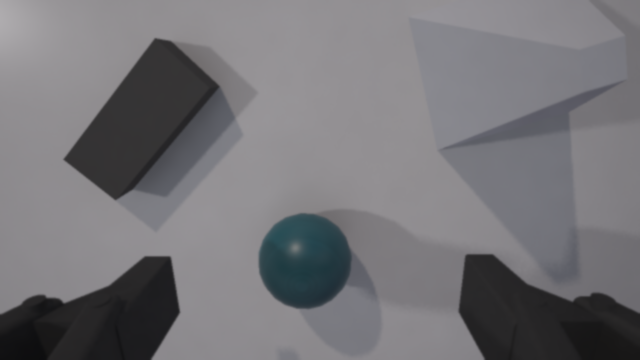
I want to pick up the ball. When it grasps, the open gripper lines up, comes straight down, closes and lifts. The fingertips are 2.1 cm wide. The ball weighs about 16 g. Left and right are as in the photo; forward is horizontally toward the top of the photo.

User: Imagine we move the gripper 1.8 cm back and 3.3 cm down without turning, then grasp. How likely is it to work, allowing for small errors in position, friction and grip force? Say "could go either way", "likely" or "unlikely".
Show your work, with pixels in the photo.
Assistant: Open fingertips: (215, 276) and (426, 275)
Their height above the table: 1.5 cm
Way in: clear.
The fingers overlap it by 2.1 cm from their tips.
Width at the pads: 3.5 cm
Once gripped, the pads press on it head-on.
Weight: about 16 g
Center of mass: (305, 259), 0.9 cm horizontally from the middle of where it's gripped
The pads can hold that.
Answer: likely

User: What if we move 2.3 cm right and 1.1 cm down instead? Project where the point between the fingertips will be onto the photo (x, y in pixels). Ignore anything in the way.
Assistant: (386, 266)

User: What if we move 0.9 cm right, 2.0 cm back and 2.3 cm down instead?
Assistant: (342, 294)

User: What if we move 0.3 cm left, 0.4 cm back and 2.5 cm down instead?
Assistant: (310, 255)

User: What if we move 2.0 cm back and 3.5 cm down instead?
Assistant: (319, 278)

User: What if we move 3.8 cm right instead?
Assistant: (442, 286)
